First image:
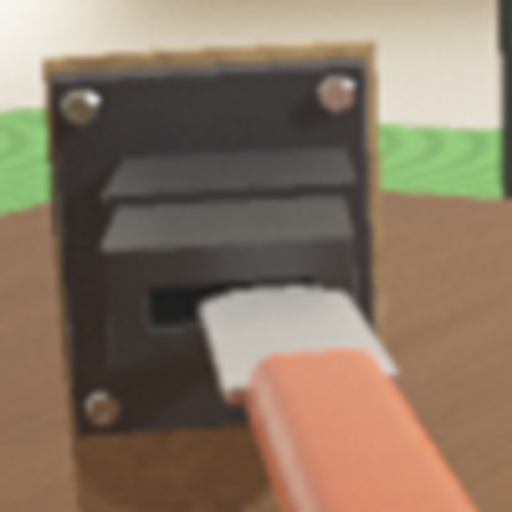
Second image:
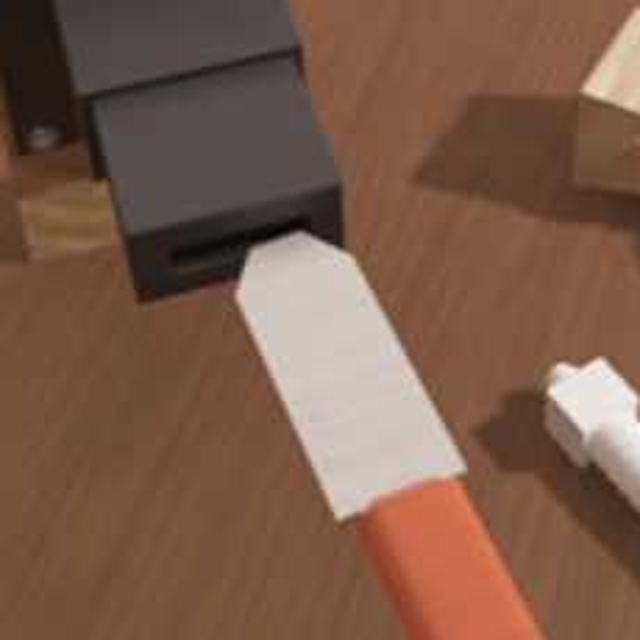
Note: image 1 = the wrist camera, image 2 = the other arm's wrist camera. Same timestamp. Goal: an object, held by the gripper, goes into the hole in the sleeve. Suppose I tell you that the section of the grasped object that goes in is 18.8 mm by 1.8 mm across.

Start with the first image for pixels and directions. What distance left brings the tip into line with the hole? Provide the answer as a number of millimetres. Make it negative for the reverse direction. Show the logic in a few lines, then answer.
Tip at x=267, y=292, hole at x=230, y=304
Gap along the axis ≈ 2.9 mm
Pushed straight in, it lands at x=267, y=287
Its miss has a component of 38.2 px right
Scale that way ≈ 7.32 px/mm
Offset = 38.2 / 7.32 = 5.2 mm
Final answer: 5.2
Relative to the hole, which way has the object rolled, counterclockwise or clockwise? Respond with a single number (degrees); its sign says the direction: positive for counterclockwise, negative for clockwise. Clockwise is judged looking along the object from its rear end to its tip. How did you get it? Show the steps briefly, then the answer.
Across its tip, its midline runs from x=237, y=295 to x=297, y=290
Matched to the hole, that would run from x=237, y=295 to x=297, y=290
So it's rolled about 0°
Final answer: 0
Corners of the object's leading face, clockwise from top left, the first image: x=237, y=291, x=297, y=287, x=298, y=293, x=237, y=298
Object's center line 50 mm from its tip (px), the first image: x=315, y=393
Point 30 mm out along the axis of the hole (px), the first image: x=226, y=363
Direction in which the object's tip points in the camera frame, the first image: [-0.32, -0.22, 0.92]
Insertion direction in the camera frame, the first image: [-0.22, -0.24, 0.95]
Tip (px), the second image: x=276, y=242
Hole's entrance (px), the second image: x=240, y=244
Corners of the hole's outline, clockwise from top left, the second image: x=167, y=250, x=308, y=215, x=310, y=238, x=171, y=274
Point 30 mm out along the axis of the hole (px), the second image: x=291, y=401
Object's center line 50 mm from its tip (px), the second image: x=409, y=511
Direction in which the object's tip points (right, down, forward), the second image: [-0.38, -0.58, 0.72]
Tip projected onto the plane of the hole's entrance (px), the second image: x=271, y=228
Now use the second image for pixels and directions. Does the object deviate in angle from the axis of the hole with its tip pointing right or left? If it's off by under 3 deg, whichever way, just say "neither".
Left
